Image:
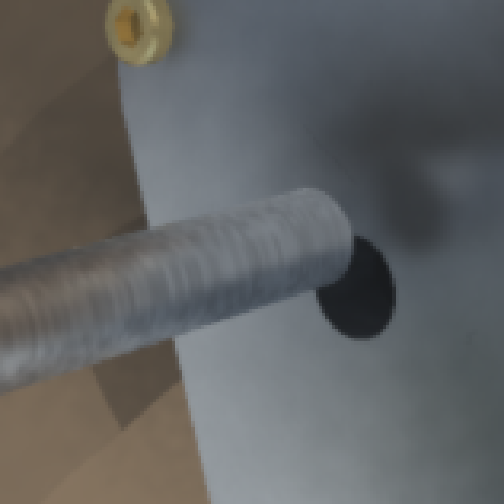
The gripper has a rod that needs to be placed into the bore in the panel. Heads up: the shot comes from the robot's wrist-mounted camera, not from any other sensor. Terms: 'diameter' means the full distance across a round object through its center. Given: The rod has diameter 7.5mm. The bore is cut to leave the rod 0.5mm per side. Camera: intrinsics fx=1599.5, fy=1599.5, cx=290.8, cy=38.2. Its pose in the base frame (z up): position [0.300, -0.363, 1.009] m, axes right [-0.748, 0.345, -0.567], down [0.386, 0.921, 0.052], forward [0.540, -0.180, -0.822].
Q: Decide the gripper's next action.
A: Tilt the rod's tail end 2.7 degrees away from the viewer, pivoting on its tip. Move the rod 4.5 mm toward the bottom of the picture and 2.9 mm away from the viewer. Then push it straight in.

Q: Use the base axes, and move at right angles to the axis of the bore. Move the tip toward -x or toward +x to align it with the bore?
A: +x

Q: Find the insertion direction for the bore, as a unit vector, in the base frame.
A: [-0.14, 0.02, -0.99]

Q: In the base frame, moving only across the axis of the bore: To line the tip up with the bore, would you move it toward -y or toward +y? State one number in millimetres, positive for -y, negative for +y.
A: -4.3

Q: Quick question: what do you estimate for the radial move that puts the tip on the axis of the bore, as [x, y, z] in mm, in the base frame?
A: [3.3, 4.3, -0.4]

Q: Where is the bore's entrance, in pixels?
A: (353, 287)

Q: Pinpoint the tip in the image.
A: (313, 237)

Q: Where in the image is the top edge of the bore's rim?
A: (338, 235)

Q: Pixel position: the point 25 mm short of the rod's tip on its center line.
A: (70, 309)

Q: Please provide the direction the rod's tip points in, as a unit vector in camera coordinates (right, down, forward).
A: [0.63, -0.09, 0.77]

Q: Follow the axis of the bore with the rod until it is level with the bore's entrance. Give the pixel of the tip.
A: (364, 223)
